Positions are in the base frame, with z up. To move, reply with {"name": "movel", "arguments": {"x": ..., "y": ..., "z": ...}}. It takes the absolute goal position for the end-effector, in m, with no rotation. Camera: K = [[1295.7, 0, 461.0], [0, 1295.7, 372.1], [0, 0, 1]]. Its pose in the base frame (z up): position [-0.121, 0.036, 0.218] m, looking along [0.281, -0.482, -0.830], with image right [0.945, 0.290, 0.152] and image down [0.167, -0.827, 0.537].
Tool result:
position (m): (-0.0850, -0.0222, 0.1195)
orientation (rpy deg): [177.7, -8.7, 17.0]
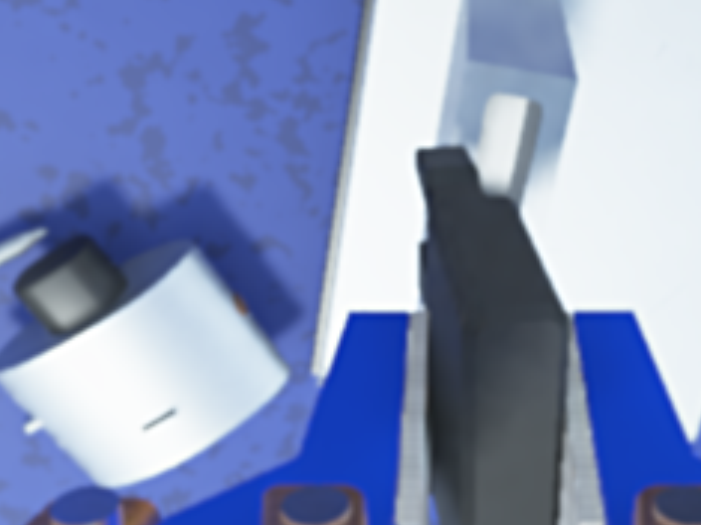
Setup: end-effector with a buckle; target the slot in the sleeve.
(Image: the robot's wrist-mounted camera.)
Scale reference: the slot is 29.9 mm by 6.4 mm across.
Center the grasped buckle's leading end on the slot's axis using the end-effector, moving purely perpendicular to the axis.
{"name": "movel", "arguments": {"x": -0.0791, "y": -0.0223, "z": 0.1204}}
